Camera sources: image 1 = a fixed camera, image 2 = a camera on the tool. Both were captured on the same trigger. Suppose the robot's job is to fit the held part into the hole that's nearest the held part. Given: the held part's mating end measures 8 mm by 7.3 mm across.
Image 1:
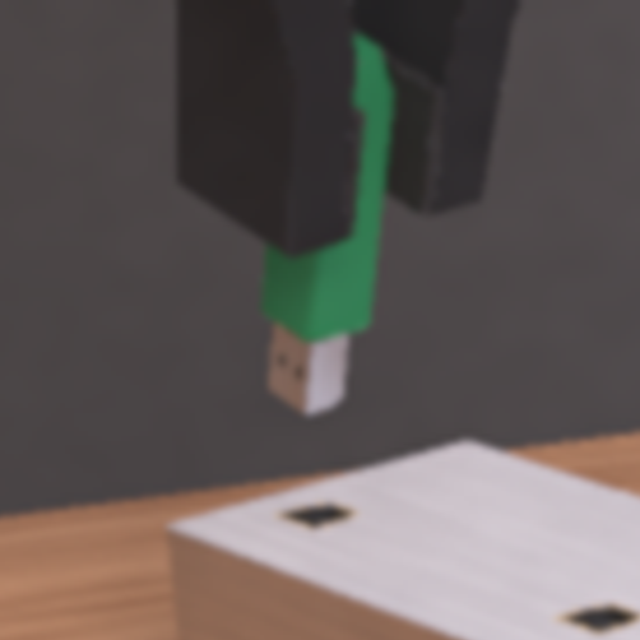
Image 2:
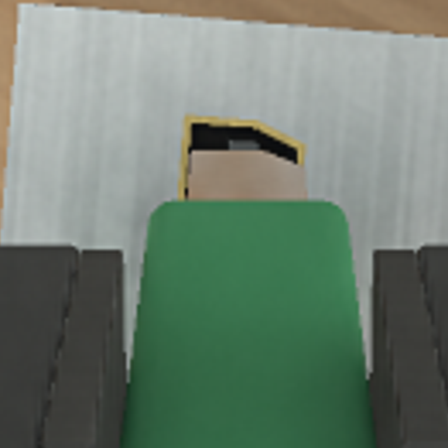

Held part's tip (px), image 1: [307, 396]
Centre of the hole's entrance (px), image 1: [319, 515]
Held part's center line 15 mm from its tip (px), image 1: [316, 299]
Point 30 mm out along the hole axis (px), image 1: [299, 302]
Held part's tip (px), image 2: [248, 206]
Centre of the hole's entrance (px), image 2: [240, 186]
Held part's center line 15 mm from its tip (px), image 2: [248, 308]
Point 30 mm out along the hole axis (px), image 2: [251, 233]
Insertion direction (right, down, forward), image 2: [-0.03, 0.02, 1.00]
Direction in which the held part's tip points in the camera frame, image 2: [0.00, -0.27, 0.96]
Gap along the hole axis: 16.9 mm
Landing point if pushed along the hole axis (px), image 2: [242, 182]
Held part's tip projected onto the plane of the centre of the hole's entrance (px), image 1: [319, 514]
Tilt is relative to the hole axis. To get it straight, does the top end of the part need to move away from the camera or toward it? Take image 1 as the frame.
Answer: Away
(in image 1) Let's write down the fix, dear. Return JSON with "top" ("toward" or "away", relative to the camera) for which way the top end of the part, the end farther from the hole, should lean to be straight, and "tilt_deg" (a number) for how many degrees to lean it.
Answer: {"top": "away", "tilt_deg": 14}
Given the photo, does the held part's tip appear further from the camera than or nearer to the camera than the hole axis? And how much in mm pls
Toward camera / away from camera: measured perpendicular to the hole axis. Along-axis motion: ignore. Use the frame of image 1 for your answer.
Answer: 0.3 mm further
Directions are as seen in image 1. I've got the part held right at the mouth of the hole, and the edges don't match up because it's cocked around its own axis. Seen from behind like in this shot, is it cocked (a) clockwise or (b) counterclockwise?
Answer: b
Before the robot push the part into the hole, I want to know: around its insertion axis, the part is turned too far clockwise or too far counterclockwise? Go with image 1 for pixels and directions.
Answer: Too far counterclockwise
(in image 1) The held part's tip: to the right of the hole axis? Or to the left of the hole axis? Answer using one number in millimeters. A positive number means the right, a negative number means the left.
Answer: 0.0
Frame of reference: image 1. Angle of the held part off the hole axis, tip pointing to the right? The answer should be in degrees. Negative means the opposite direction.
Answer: -9
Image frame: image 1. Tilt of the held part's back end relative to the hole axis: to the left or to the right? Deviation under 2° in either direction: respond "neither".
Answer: Right
